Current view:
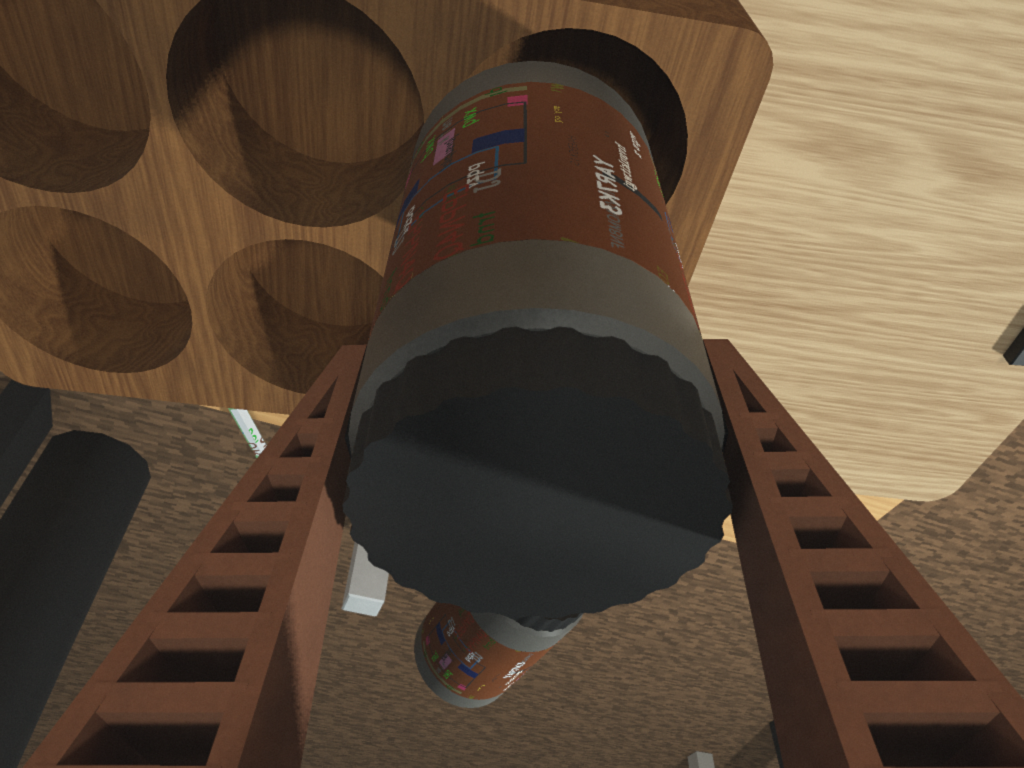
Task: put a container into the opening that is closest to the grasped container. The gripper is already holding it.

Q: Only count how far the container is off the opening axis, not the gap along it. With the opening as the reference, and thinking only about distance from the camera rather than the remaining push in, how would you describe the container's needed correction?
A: Closer to the camera
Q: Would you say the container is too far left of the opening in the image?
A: Yes
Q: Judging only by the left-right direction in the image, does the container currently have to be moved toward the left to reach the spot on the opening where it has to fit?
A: No
